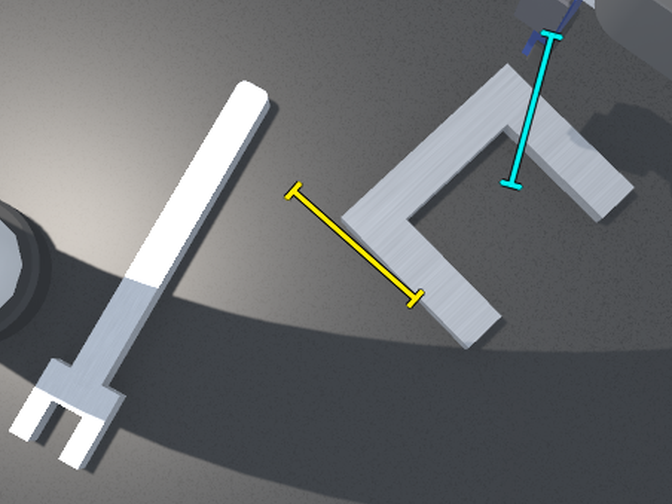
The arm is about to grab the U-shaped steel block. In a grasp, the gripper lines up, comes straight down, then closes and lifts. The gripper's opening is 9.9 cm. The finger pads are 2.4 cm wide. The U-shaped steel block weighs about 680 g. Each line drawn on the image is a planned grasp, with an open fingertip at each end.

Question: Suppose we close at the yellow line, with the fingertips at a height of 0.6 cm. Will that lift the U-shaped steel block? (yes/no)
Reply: no
